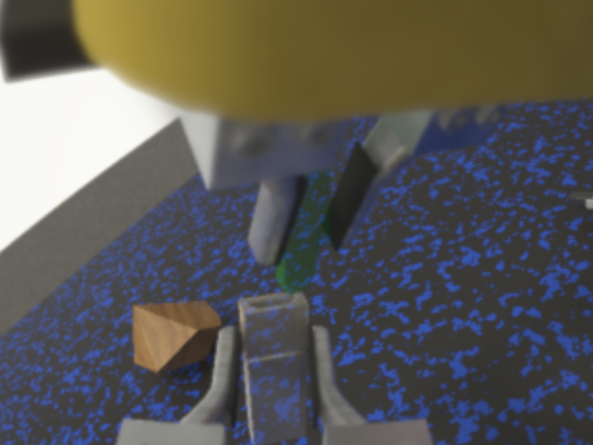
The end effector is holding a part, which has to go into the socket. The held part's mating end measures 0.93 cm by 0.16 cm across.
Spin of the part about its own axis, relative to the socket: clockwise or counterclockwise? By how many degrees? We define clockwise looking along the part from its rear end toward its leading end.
8 degrees counterclockwise
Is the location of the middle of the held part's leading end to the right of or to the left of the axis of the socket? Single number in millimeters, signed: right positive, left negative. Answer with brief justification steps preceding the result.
Leading end at x=297, y=291, socket at x=273, y=301
Gap along the axis ≈ 1.5 mm
Pushed straight in, it lands at x=297, y=297
Its miss has a component of 24.5 px right
Scale that way ≈ 4.74 px/mm
Offset = 24.5 / 4.74 = 5.2 mm
Answer: 5.2
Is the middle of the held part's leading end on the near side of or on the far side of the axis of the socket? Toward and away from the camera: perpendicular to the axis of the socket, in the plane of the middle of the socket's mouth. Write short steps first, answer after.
Leading end at x=297, y=291, socket at x=273, y=301
Gap along the axis ≈ 1.5 mm
Pushed straight in, it lands at x=297, y=297
Its miss has a component of 4.0 px to the far side
Scale that way ≈ 2.6 px/mm
Offset = 4.0 / 2.6 = 1.5 mm
Answer: Far side
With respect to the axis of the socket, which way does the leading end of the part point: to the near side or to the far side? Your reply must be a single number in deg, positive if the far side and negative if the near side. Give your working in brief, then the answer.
If it were straight, the part would be seen about 57° from end-on
It's seen about 55° from end-on
Its rear end leans 57 - 55 = 2° to the near side, so its leading end points to the far side
Answer: 2
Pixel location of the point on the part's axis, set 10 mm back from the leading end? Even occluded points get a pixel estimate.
x=299, y=250
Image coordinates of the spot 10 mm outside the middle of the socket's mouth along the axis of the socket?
x=272, y=260
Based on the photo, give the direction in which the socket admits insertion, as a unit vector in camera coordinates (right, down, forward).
[0.02, 0.93, 0.37]
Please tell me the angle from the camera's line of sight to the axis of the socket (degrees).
56
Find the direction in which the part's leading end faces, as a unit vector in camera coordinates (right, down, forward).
[-0.01, 0.91, 0.41]
